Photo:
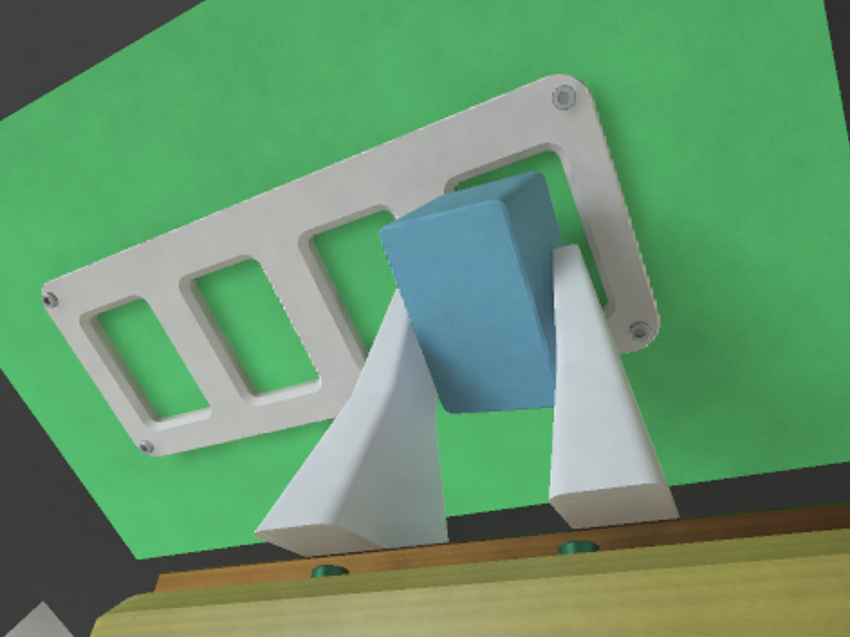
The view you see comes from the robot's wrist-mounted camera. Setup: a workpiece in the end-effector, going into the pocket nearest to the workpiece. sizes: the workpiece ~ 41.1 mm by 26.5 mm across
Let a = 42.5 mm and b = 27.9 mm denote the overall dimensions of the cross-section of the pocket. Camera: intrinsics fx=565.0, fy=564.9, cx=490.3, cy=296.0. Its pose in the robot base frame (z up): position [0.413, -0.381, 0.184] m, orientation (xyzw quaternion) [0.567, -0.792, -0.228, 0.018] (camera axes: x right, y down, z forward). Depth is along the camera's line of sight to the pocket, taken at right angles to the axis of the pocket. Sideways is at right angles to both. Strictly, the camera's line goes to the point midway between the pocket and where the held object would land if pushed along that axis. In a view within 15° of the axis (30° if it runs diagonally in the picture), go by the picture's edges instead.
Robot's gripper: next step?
Tilt the workpiece's rear end 6 degrees right and 4 degrees to the near side, pivoting on its leading end. Roll it 4 degrees counterclockwise, as seen from its rear end. Move the workpiece 1 mm right and 1 mm to the near side. Then slide it straight in.

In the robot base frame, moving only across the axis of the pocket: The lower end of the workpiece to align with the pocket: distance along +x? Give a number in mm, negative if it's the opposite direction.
0

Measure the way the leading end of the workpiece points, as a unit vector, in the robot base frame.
[-0.03, -0.12, -0.99]

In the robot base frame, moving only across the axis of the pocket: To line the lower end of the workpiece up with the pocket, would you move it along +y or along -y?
-y

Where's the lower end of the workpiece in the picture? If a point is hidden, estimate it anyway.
(513, 271)

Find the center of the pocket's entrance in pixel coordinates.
(529, 250)

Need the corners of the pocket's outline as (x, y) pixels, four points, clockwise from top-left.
(447, 187), (555, 148), (610, 312), (508, 337)

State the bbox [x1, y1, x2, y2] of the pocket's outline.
[447, 148, 610, 337]

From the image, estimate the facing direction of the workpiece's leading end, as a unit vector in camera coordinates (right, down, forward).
[0.35, -0.38, 0.86]

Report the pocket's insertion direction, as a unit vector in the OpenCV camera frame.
[0.23, -0.38, 0.90]

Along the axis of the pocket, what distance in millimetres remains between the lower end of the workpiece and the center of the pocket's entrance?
14 mm

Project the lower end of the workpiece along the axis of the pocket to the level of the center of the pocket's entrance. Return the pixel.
(524, 251)
